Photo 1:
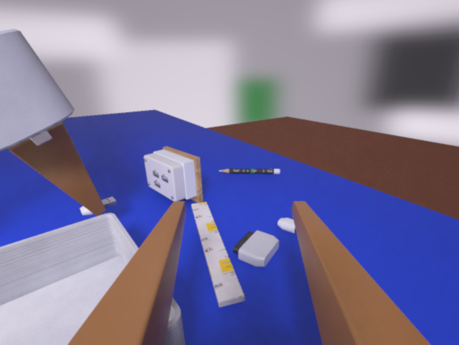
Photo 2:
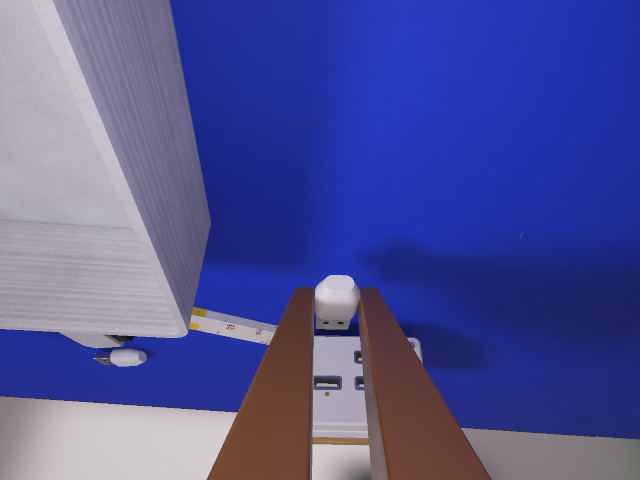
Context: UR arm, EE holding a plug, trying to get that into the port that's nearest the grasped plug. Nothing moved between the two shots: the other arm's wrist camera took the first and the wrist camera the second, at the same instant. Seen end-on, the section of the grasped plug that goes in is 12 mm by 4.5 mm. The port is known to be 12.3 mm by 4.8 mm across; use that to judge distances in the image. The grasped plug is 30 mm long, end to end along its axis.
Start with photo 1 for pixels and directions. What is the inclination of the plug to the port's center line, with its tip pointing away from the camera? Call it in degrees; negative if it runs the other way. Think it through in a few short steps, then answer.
If it were straight, the plug would be seen about 75° from end-on
It's seen about 79° from end-on
Its rear end leans 79 - 75 = 4° away from the camera, so its tip points toward the camera
So: -4
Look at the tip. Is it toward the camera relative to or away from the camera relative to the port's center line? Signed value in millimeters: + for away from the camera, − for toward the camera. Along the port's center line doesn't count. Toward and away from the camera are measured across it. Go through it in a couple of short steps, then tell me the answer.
Photo 1: tip at (114, 200), port at (164, 179)
Photo 2: tip at (331, 324), port at (327, 382)
Let g be the gap along the axis, d the offset away from photo 1's camera, and s the offset downward in photo 1
s ≈ 4.6 mm
In photo 1 it looks 51.8 mm out along the axis: 0.9 g + 0.43 d = 51.8
In photo 2 it looks 0.8 mm across the axis (right is positive): 0.89 d - 0.46 s = 0.8
Solving: g = 56.0 mm, d = 3.3 mm
So: +3.3
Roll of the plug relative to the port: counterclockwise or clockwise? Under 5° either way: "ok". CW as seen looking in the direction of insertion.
ok
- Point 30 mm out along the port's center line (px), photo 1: (139, 187)
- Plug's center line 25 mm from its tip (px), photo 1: (87, 209)
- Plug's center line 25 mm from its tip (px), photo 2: (338, 290)
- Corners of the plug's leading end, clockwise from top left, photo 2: (315, 318), (347, 318), (348, 330), (315, 329)
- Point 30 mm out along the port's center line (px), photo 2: (328, 361)
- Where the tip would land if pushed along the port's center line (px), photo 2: (329, 371)
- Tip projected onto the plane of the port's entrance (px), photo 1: (164, 183)
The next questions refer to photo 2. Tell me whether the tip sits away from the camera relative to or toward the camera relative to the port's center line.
Away
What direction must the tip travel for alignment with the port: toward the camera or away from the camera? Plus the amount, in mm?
Toward, 5.6 mm
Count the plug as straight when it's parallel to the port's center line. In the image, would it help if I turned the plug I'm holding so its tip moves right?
Yes
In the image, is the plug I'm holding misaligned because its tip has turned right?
No
